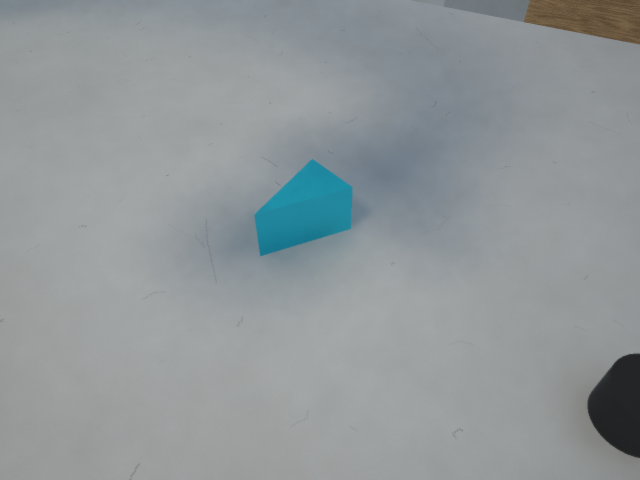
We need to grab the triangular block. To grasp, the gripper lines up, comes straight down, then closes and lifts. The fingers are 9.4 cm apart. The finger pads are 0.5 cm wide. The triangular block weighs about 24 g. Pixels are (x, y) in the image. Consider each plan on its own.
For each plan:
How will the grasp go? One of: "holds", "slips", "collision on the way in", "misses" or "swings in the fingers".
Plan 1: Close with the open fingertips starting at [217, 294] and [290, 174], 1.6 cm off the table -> slips
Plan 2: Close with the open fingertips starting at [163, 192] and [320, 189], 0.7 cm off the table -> collision on the way in
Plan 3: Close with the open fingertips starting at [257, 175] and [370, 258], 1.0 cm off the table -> holds
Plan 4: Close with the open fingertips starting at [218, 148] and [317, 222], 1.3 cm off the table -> collision on the way in
